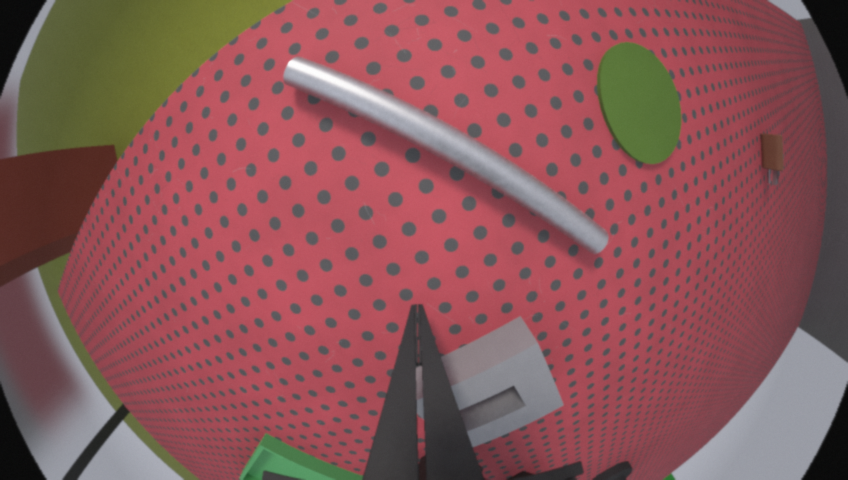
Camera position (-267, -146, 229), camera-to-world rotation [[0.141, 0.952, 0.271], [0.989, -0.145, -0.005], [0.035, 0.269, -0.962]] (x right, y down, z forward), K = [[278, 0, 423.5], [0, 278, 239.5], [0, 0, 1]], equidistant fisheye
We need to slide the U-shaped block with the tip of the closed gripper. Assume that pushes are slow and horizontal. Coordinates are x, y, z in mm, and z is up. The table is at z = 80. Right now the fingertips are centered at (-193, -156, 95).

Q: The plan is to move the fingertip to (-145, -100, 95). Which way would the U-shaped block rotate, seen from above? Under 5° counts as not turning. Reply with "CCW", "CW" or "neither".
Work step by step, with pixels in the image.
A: The push goes from (417, 306) to (514, 354).
In the image, it goes mostly right.
The center of mass is at (494, 390).
The push's line passes above the center of mass.
Pushing right, above the center of mass, turns it clockwise.
Answer: CW
